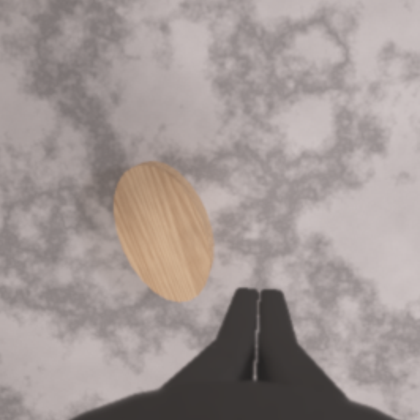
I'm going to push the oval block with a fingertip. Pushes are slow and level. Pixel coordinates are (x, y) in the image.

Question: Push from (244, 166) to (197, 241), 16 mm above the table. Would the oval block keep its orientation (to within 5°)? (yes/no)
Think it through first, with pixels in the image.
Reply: In the image, it goes mostly down.
The center of mass is at (166, 230).
The push's line passes right of the center of mass.
Pushing down, right of the center of mass, turns it clockwise.
Answer: no
